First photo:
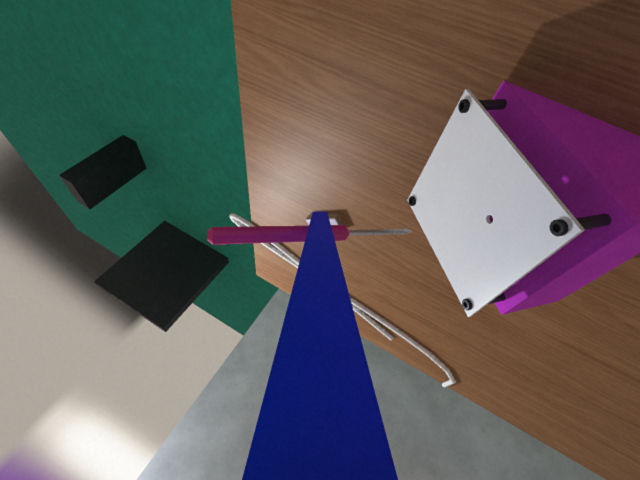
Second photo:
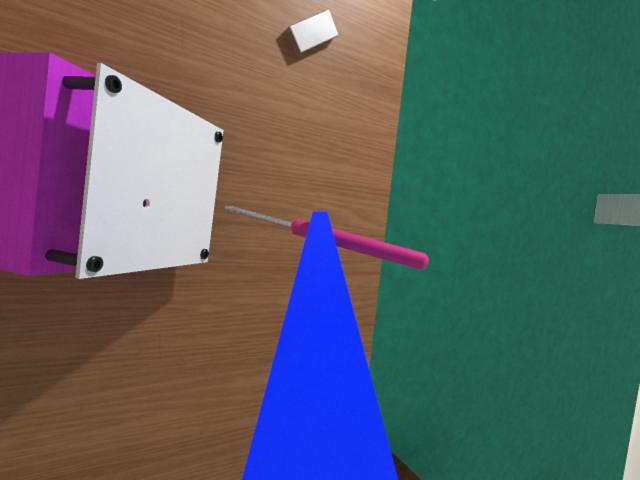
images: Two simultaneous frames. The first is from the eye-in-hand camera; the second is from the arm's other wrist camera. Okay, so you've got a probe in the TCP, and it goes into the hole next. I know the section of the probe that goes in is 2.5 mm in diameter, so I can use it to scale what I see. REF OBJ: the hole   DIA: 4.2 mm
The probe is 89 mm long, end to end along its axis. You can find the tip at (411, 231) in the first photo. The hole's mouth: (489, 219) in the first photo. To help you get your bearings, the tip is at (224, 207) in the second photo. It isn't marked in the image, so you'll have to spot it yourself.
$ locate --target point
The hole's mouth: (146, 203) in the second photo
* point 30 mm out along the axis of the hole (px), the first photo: (434, 227)
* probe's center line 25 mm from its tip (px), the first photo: (362, 232)
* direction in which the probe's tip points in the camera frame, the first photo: [0.94, -0.03, 0.33]
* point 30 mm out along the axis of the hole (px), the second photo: (202, 211)
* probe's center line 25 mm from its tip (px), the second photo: (276, 221)
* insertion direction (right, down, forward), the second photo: [-0.96, -0.14, 0.26]
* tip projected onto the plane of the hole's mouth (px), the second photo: (150, 197)
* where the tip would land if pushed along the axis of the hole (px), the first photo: (483, 220)
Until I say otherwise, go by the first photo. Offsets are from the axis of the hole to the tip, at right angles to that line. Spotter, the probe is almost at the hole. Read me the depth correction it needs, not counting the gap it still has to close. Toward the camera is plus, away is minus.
+3.9 mm
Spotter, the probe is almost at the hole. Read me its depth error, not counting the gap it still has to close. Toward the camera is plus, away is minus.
-3.9 mm
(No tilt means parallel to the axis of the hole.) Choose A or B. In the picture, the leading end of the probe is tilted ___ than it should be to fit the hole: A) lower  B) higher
A
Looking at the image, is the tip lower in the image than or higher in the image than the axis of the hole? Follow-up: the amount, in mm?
0.0 mm
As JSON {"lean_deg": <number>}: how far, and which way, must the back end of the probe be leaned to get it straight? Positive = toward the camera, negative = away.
{"lean_deg": -4}
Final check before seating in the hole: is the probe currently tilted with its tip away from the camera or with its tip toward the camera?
It is tilted with its tip 4° away from the camera.
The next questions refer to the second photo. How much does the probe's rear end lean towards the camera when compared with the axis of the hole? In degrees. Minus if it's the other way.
-3
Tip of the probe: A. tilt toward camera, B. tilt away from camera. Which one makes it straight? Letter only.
B
